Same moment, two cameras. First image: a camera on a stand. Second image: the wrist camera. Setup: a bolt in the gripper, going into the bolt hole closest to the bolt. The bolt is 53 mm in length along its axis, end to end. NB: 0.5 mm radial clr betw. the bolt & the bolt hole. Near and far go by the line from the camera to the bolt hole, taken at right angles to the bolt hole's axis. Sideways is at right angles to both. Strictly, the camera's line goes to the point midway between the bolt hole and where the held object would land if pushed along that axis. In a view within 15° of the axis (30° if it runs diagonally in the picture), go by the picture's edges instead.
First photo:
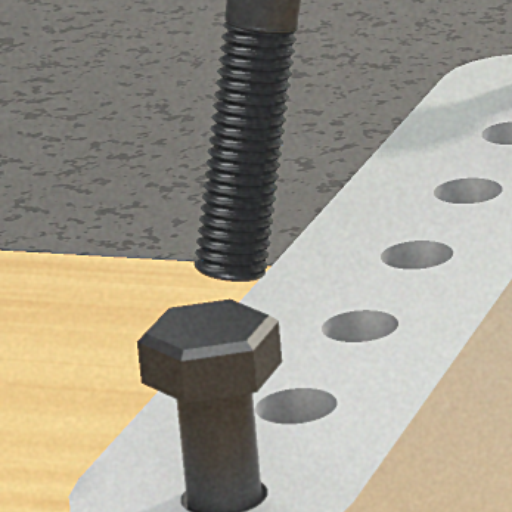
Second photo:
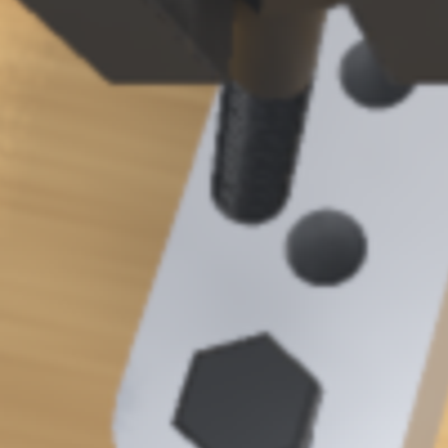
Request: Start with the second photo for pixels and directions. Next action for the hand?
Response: Tilt the bolt's top 13 degrees left and 2 degrees closer to the camera, pivoting on its tip. Move the bolt 5.2 mm right and 3.6 mm closer to the camera. Then slide it straight in.
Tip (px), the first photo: [229, 271]
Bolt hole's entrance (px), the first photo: [296, 405]
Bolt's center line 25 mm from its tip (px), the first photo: [257, 50]
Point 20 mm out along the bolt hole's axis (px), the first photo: [282, 239]
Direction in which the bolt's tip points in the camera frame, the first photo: [-0.16, 0.95, 0.25]
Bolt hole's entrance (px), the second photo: [326, 247]
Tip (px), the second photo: [250, 191]
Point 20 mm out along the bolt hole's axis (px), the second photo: [307, 192]
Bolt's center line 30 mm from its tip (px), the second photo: [273, 48]
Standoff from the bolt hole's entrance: 15.9 mm
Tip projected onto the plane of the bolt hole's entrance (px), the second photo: [269, 235]
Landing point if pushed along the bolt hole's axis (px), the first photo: [242, 402]
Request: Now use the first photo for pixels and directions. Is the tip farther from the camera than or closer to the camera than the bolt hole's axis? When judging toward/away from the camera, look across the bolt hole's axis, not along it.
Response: Farther
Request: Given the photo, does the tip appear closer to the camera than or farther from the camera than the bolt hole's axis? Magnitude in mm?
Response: Farther, 2.3 mm
